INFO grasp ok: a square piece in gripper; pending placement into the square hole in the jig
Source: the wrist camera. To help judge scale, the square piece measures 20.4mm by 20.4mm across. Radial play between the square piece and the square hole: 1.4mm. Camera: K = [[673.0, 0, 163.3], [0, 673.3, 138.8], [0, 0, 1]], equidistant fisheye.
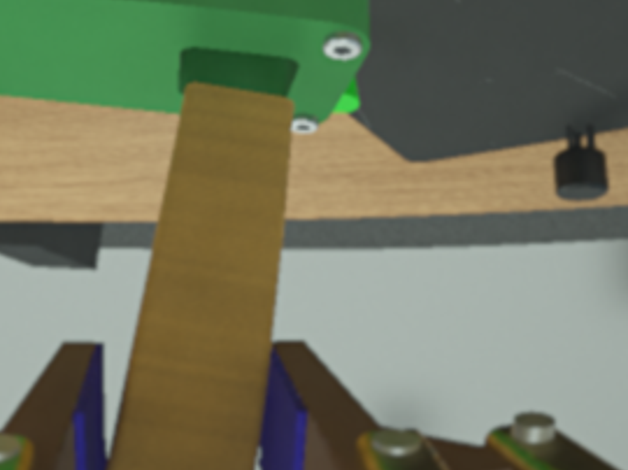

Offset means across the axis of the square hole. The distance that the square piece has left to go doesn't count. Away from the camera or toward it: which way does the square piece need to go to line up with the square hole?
away
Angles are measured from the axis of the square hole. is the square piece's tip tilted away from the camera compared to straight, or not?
yes
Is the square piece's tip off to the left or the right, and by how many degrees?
The right, 2.7°
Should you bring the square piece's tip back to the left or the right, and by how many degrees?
The left, 2.7°
